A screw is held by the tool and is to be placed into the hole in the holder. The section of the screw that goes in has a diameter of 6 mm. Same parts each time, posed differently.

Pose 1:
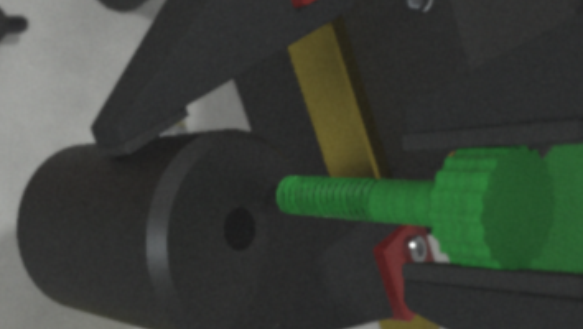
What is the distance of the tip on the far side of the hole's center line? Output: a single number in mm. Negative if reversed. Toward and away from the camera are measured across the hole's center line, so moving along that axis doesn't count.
8

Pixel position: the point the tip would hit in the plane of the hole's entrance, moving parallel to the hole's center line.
(275, 194)

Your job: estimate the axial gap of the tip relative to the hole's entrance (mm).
2 mm

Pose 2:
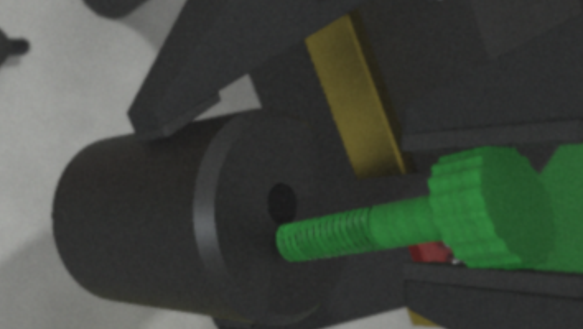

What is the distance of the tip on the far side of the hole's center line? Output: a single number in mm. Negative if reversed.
0

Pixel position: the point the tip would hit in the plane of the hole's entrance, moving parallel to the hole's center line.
(282, 243)

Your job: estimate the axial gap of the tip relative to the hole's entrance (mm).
1 mm

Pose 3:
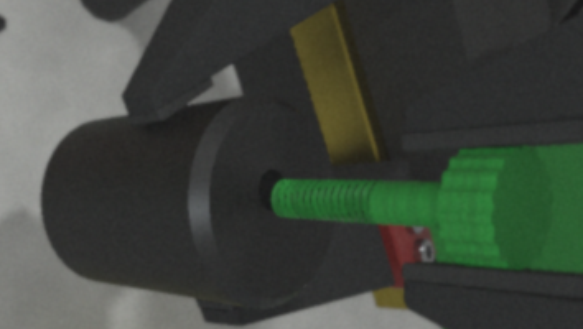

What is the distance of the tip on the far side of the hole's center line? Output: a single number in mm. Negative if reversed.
-1

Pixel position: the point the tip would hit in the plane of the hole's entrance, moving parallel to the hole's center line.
(267, 198)

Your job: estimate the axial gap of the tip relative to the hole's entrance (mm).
3 mm

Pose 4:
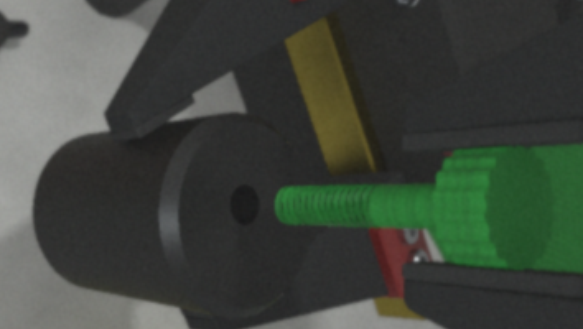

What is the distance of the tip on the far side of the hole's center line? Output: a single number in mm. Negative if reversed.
0

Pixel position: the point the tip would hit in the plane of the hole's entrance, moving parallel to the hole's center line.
(244, 204)

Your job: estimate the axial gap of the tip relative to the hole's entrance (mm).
8 mm

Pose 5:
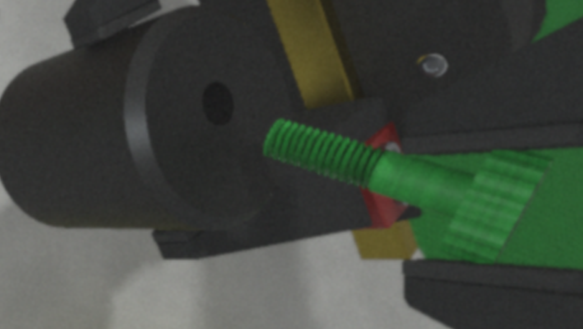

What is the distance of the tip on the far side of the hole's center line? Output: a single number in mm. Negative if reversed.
5

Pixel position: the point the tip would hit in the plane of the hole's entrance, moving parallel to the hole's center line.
(247, 140)

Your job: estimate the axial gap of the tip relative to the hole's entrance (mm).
4 mm

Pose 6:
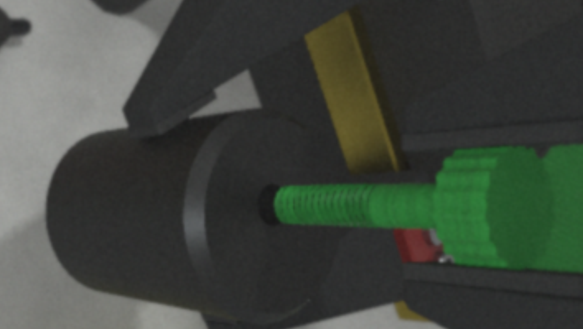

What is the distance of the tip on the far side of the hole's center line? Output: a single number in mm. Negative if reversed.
0

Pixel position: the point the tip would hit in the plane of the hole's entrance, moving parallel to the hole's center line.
(273, 204)

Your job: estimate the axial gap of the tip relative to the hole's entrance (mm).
2 mm

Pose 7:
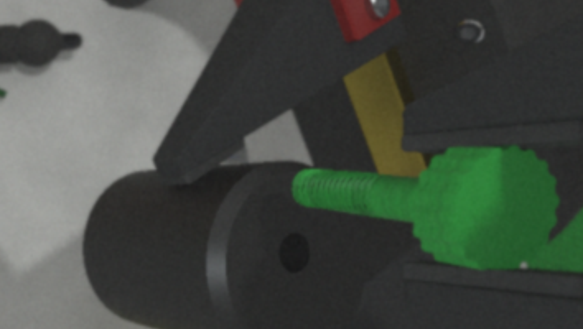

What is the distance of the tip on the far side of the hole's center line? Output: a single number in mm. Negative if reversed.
-5

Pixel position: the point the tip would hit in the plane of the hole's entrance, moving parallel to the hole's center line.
(272, 188)

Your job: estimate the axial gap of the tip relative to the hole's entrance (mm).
6 mm

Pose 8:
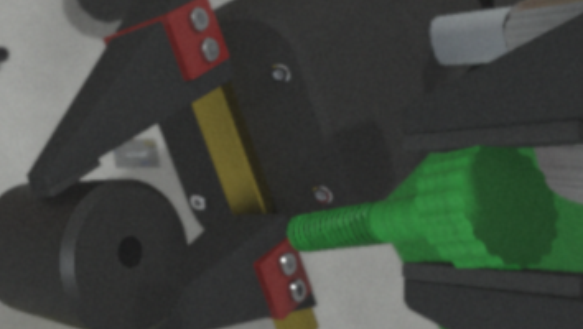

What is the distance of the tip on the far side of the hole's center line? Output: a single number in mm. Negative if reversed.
-1

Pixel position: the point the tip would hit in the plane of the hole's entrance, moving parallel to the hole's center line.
(128, 225)

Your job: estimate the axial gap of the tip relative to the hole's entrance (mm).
39 mm
